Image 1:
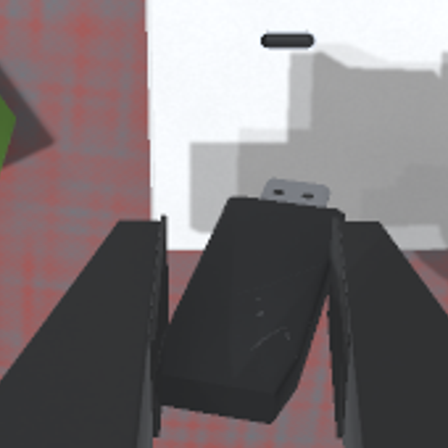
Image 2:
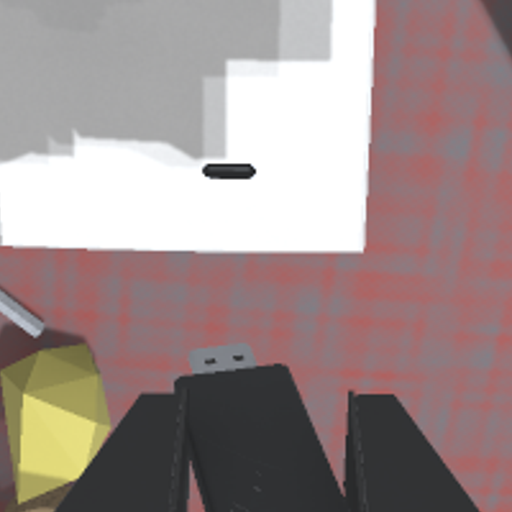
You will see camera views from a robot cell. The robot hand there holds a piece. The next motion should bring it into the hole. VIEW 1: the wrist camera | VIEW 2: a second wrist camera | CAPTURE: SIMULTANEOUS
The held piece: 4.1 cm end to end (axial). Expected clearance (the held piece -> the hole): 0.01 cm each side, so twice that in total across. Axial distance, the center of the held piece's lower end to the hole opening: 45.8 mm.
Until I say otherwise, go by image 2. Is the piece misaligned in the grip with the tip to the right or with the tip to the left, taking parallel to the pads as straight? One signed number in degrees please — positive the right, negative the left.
-13.5
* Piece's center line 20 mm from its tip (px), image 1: x=262, y=280
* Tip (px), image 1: x=298, y=188
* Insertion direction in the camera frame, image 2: [0.00, -0.31, 0.95]
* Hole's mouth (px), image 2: x=229, y=171

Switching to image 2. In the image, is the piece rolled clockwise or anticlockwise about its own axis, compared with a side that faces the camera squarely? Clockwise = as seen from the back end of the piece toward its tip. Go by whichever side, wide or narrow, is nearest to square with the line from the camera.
Clockwise
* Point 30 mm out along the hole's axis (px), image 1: x=293, y=141
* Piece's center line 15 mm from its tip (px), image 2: x=244, y=424
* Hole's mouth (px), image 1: x=287, y=40
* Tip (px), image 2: x=219, y=352
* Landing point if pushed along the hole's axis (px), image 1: x=288, y=24

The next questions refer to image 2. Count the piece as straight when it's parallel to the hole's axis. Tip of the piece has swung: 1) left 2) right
1

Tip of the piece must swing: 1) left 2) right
2
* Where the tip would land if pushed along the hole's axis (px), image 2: x=228, y=186
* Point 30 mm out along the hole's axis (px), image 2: x=223, y=270

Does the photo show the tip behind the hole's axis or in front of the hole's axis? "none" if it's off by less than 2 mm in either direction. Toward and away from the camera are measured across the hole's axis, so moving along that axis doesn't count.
Behind
